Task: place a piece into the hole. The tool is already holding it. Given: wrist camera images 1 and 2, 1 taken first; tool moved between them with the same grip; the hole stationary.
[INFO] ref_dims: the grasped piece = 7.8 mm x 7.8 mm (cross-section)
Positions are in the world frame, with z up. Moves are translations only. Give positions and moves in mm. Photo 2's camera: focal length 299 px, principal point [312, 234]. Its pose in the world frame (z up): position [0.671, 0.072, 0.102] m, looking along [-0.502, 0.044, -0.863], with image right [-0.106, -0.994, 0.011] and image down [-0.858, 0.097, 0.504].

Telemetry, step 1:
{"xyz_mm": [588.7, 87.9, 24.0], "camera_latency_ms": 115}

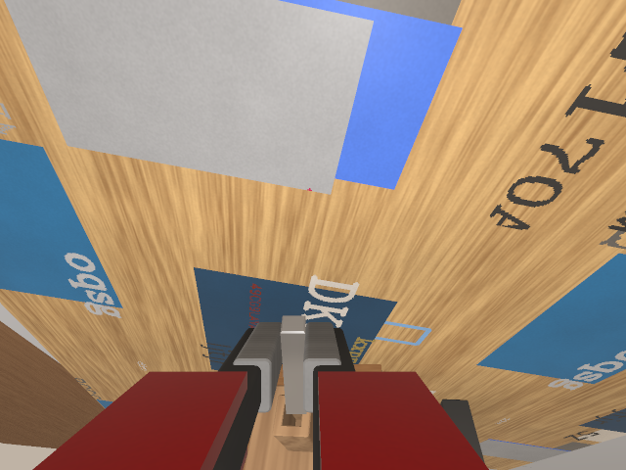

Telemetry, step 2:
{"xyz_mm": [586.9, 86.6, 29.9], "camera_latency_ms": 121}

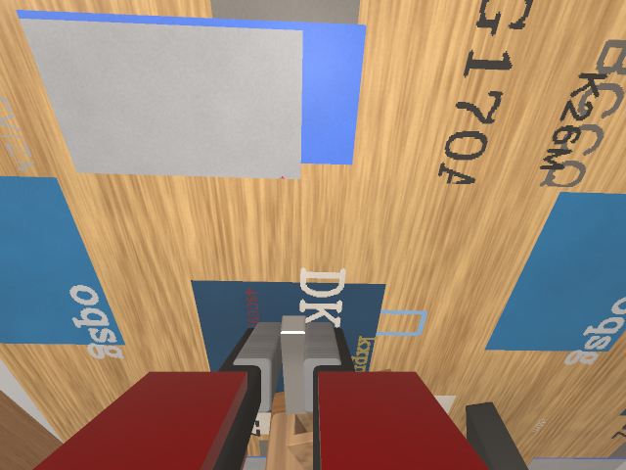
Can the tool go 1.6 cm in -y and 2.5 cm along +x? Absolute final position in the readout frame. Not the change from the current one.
[611.9, 70.6, 29.9]
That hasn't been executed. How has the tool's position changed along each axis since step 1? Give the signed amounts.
[-1.8, -1.3, 5.9]
